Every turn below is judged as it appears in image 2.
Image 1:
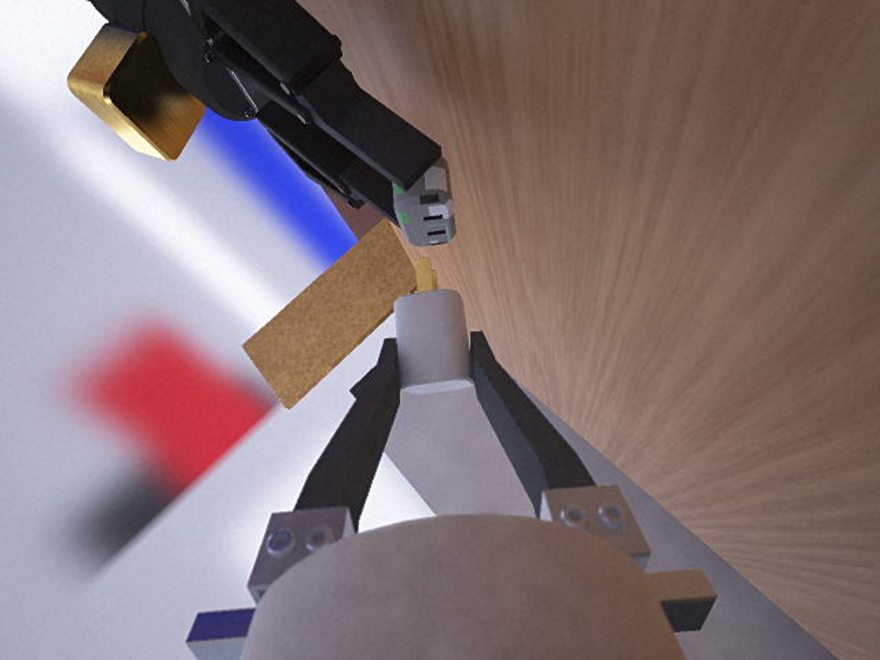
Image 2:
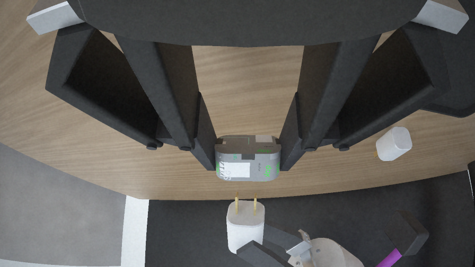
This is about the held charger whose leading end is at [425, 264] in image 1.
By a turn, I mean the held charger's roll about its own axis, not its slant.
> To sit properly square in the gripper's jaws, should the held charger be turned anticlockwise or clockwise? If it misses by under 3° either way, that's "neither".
Anticlockwise
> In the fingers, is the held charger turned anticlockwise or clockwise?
Clockwise
